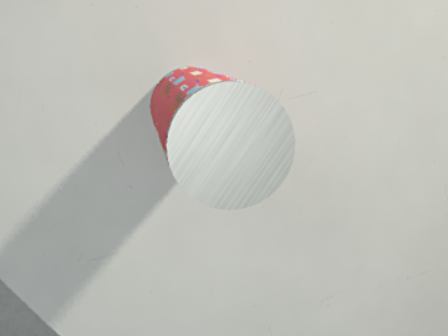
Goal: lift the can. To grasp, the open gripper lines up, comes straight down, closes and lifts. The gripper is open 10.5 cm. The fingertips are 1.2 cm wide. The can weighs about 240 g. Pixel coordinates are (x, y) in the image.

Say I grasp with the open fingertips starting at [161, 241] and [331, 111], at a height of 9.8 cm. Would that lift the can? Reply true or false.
false
